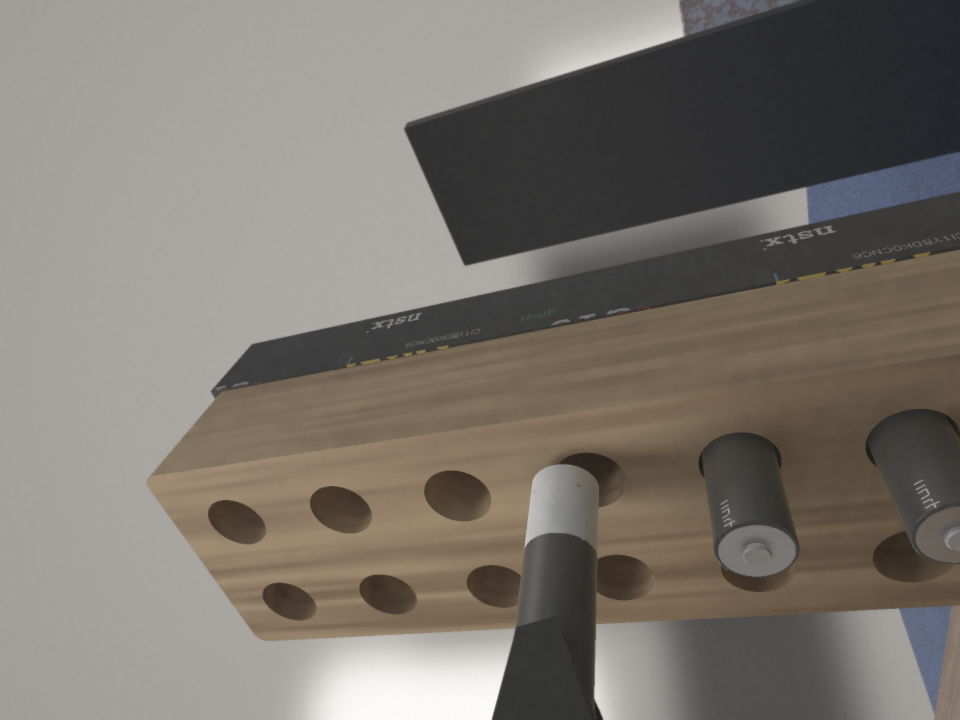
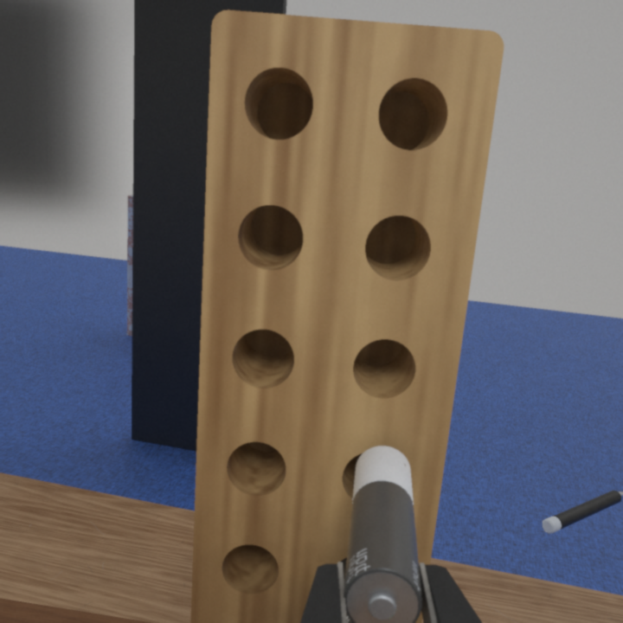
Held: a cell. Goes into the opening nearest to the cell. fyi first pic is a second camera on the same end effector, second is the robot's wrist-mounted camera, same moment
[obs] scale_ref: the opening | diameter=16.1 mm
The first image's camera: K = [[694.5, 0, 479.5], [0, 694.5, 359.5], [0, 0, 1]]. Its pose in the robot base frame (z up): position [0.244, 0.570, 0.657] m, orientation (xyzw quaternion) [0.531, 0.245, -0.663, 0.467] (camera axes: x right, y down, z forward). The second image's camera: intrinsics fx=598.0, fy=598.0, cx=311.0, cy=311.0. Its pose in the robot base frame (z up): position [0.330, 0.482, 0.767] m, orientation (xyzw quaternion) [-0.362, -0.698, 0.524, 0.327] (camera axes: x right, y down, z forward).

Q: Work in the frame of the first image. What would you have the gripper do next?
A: Swing the cell's rear end 5° nearer to the camera, pivoting on its leading end. Move the cell 5.0 mm to the right and 0.7 mm further from the camera. Then push it straight in.
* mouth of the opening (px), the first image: (589, 481)
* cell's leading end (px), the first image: (565, 486)
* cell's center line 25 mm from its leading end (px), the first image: (558, 586)
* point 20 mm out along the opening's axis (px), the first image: (584, 550)
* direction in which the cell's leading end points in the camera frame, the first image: [0.15, -0.61, 0.78]
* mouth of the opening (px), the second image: (372, 478)
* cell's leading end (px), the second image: (382, 470)
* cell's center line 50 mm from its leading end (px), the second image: (382, 603)
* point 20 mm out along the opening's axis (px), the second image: (378, 521)
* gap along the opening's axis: 3.3 mm
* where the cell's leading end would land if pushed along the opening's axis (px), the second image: (381, 464)
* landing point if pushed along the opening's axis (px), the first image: (566, 476)
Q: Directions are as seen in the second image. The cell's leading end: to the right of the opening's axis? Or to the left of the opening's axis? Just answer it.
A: right
